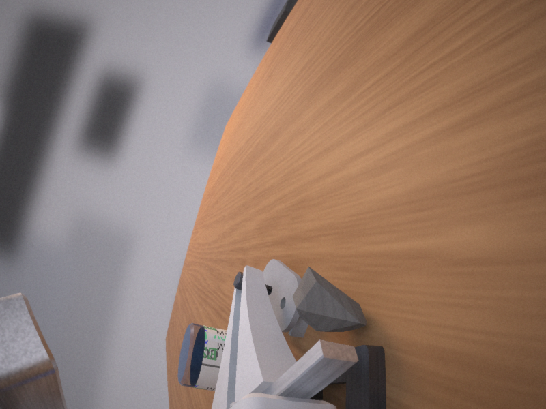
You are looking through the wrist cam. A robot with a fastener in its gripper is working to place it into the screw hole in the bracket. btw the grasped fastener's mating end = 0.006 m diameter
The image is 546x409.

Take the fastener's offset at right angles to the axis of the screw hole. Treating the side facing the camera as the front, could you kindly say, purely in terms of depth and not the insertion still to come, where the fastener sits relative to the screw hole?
Behind it
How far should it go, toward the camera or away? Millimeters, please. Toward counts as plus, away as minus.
+6.3 mm
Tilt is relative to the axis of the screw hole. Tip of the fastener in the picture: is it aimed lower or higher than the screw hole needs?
lower
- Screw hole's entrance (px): [282, 303]
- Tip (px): [270, 290]
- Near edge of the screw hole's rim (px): [285, 303]
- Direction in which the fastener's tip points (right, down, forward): [0.88, 0.38, 0.28]
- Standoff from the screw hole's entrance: 7.1 mm
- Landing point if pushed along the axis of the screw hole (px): [280, 293]
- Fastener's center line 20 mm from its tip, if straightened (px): [239, 283]
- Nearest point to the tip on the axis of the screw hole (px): [272, 301]
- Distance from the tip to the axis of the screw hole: 8.6 mm
